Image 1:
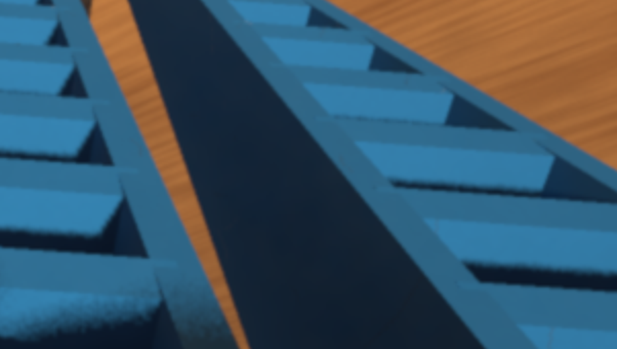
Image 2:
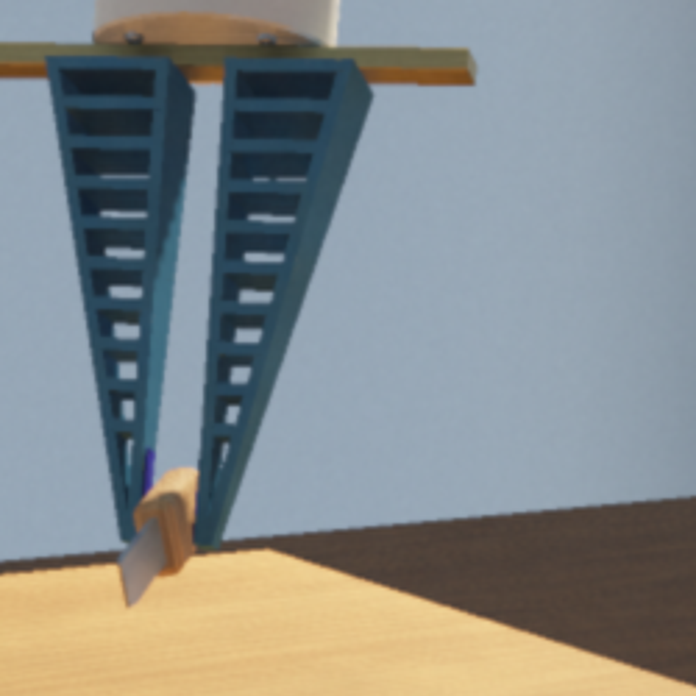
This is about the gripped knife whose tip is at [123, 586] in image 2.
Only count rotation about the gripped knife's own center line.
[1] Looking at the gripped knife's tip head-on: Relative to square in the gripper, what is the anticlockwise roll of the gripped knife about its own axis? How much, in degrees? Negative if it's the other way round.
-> 12
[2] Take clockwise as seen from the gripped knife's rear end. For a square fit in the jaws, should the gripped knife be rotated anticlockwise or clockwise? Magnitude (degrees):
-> anticlockwise, 12 degrees
